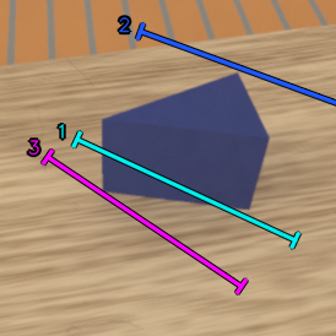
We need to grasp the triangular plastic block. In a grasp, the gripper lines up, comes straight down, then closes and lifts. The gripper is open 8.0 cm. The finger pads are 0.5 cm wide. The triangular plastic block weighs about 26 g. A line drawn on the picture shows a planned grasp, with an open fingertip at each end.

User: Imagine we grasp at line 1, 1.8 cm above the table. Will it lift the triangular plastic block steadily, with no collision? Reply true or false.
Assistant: true
